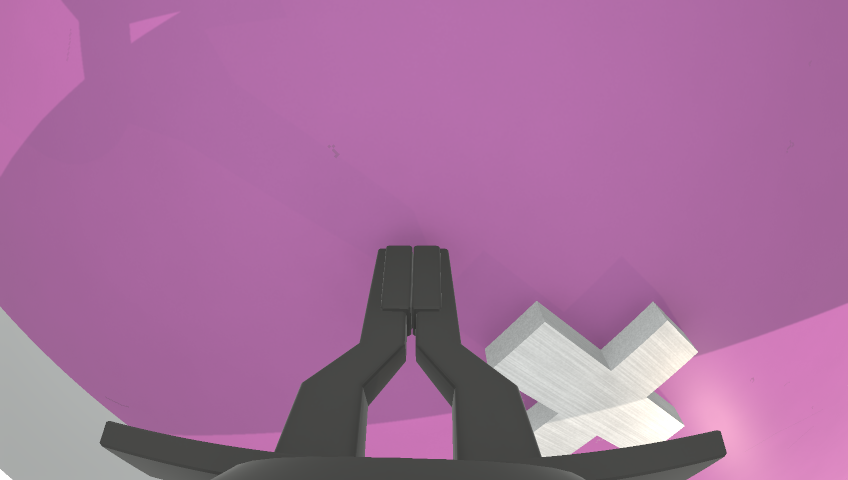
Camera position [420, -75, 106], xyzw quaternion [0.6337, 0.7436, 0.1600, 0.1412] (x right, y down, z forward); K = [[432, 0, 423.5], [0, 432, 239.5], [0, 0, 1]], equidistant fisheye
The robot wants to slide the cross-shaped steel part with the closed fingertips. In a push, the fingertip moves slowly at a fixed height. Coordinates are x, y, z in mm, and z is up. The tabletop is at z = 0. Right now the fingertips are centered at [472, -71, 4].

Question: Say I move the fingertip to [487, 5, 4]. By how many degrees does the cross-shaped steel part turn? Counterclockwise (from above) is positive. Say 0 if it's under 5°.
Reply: -36
